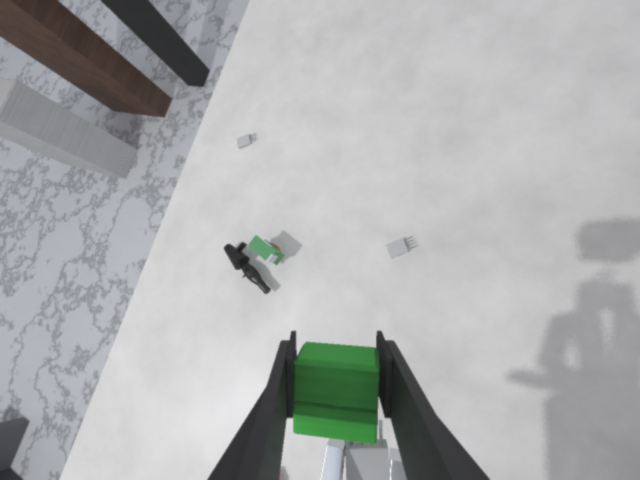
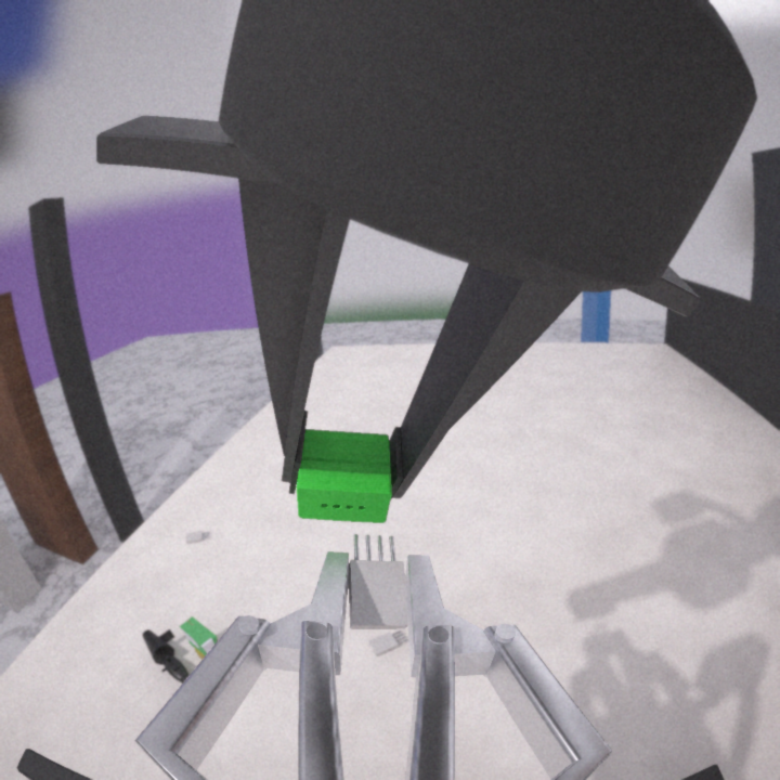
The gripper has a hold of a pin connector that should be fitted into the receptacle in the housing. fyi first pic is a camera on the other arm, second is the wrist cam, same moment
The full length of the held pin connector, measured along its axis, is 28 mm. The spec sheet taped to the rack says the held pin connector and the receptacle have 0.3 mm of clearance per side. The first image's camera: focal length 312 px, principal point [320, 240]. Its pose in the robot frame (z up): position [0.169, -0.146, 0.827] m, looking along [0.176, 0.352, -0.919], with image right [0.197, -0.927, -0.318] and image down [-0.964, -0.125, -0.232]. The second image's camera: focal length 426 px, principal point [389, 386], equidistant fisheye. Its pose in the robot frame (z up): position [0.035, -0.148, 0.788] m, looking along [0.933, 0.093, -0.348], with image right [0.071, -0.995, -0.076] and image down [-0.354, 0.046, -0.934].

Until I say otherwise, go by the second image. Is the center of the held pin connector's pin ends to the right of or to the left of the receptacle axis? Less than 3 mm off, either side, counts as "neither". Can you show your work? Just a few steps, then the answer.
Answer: Leading end at [373, 536], receptacle at [343, 507]
Gap along the axis ≈ 4.0 mm
Pushed straight in, it lands at [373, 524]
Its miss has a component of 30.8 px to the right
Scale that way ≈ 3.48 px/mm
Offset = 30.8 / 3.48 = 8.9 mm
Final answer: Right

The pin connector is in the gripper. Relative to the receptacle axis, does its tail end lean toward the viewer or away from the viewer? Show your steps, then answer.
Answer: Leading end at [373, 536]
20 mm back along its center line: [378, 600]
If it were straight, that would be at [374, 598]
The difference has a component of 2.4 px away from the viewer
At about 1.43 px/mm, that's 2.4 / 1.43 = 1.7 mm
Its tail end leans asin(1.7 / 20) = 5° that way, so its leading end points toward the viewer
Final answer: Away

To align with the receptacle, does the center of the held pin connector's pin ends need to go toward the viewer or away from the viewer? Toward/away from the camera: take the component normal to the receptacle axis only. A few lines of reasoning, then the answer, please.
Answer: The second image: leading end at [373, 536], receptacle at [343, 507]
The first image: leading end at [365, 421], receptacle at [336, 423]
Let g be the gap along the axis, d the offset away from the second image's camera, and s the offset to the right in the second image
s ≈ 8.8 mm
In the second image it looks 8.1 mm out along the axis: 0.82 g + 0.58 d - 0.03 s = 8.1
In the first image it looks -1.1 mm out along the axis: 0.81 g - 0.57 d + 0.09 s = -1.1
Solving: g = 3.9 mm, d = 8.9 mm
Final answer: Toward

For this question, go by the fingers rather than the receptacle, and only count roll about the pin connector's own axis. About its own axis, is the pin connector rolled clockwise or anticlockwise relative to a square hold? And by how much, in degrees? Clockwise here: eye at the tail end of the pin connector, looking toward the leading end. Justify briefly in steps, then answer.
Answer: Across its leading end, its midline runs from [353, 534] to [393, 536]
Square in the fingers, that would run from [353, 536] to [393, 535]
So it's rolled about 11° clockwise
Final answer: 11° clockwise

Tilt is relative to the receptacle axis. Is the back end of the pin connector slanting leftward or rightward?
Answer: It slants rightward.

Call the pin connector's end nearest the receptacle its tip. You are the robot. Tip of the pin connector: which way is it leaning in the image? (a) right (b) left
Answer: b

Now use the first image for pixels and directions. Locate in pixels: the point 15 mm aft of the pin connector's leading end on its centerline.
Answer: [366, 458]

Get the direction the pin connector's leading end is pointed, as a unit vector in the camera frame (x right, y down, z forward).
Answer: [-0.05, -0.99, -0.16]

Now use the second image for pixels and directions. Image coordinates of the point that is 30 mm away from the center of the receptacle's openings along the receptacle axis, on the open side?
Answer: [339, 606]

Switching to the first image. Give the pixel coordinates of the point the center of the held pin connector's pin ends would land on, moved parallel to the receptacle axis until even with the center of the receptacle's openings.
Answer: [365, 410]
